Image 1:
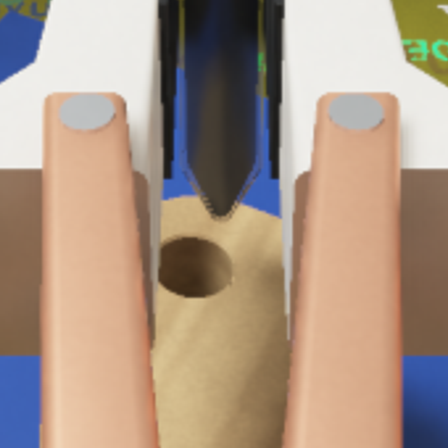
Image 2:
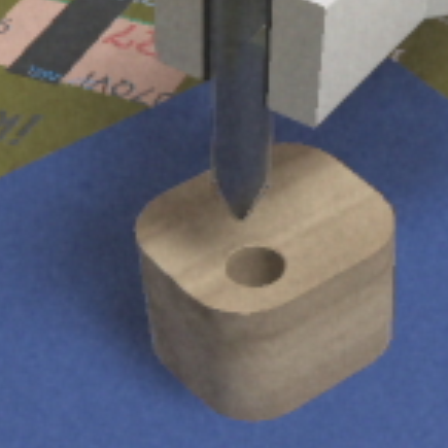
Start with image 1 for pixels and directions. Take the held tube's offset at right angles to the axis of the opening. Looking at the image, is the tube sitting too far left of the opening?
No
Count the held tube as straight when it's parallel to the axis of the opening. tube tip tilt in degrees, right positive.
5
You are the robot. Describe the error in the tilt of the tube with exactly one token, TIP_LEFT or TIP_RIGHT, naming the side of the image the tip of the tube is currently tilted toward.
TIP_RIGHT
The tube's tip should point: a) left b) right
a
